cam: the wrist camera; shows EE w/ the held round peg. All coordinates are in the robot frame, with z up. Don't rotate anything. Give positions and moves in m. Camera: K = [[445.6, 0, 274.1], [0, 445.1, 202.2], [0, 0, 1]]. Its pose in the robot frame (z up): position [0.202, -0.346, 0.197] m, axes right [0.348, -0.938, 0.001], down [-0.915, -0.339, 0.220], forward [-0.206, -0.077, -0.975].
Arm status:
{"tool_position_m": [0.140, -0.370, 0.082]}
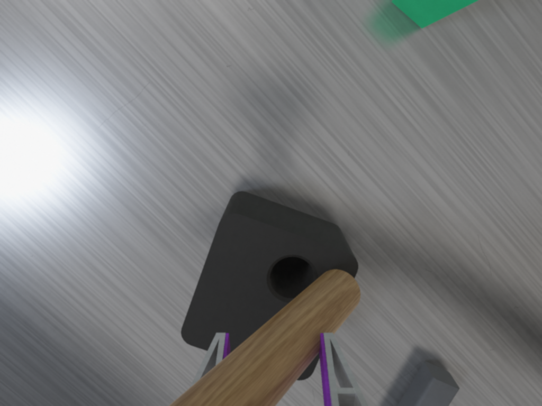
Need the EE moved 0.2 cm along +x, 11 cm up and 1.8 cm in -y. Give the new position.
[0.142, -0.388, 0.192]
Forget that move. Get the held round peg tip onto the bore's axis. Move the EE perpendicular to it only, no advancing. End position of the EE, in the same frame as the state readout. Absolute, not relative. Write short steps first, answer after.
Now at [0.140, -0.370, 0.082]
Move by [-0.004, 0.016, 0.000]
x: 0.140 - 0.004 = 0.136
y: -0.370 + 0.016 = -0.354
z: 0.082 + 0.000 = 0.082
Final answer: [0.136, -0.354, 0.082]
